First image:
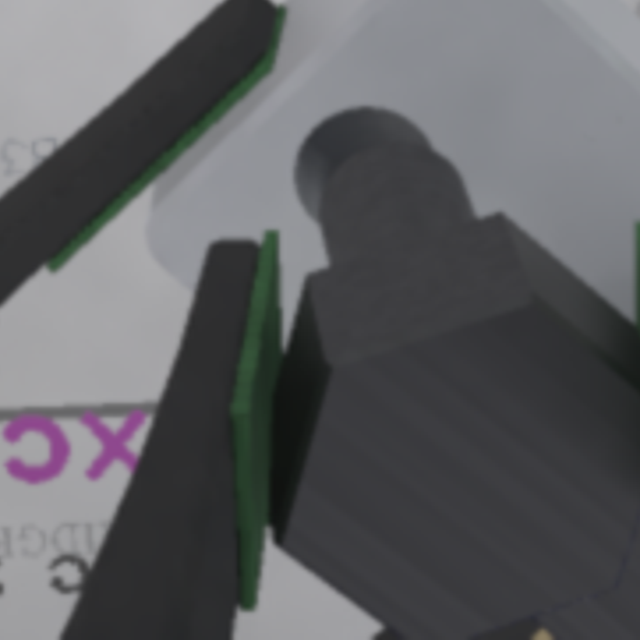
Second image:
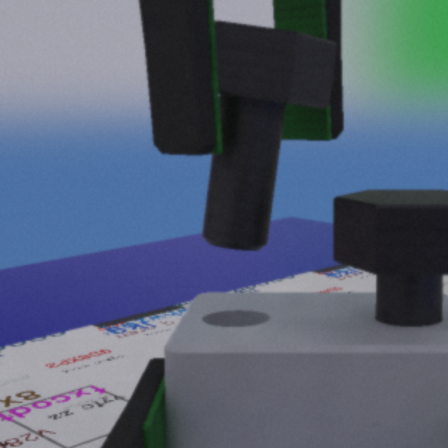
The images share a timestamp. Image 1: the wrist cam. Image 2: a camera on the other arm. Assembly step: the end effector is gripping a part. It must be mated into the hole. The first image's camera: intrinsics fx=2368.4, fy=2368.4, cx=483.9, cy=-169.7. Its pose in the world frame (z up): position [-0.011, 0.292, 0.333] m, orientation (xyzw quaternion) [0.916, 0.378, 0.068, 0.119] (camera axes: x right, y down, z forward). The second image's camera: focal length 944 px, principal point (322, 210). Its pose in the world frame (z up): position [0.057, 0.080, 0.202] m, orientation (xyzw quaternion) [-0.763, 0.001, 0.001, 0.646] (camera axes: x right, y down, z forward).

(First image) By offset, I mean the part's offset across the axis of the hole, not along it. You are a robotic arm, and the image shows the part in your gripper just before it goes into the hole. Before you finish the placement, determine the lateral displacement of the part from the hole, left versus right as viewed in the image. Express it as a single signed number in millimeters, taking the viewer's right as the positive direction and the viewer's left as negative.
+1.9 mm
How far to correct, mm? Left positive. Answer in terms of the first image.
1.9 mm
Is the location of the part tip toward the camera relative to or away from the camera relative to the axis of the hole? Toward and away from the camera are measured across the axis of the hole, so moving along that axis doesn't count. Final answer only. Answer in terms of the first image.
toward
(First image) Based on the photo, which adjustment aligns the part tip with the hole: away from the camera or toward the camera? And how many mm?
away, 2.5 mm
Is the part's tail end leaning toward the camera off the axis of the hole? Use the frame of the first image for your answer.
no
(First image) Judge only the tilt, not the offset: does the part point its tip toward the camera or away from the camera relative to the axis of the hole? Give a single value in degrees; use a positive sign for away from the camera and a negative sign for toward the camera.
-4
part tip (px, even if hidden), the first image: (391, 203)
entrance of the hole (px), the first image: (365, 174)
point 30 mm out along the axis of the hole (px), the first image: (371, 345)
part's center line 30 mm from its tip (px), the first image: (459, 422)
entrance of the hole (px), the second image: (236, 318)
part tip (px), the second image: (233, 245)
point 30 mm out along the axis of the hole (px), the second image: (234, 141)
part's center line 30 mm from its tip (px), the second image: (256, 70)
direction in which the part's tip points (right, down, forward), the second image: [-0.14, 0.99, 0.10]
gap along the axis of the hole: 12.0 mm
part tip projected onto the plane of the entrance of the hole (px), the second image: (234, 313)
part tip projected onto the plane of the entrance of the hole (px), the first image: (388, 143)
